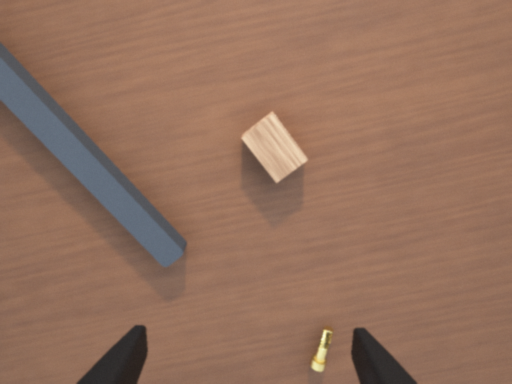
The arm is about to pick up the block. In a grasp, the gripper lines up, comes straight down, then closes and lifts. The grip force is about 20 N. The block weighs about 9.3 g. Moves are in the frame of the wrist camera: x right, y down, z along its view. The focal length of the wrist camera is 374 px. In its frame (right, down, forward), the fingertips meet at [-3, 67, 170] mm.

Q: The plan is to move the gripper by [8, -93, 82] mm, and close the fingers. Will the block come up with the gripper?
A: Yes

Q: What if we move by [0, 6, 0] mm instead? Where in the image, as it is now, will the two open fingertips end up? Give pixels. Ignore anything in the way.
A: [147, 352] and [352, 354]

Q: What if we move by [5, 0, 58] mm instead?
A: [182, 301] and [335, 303]

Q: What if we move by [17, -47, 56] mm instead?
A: [202, 223] and [356, 226]

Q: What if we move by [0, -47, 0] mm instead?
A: [147, 236] and [352, 239]
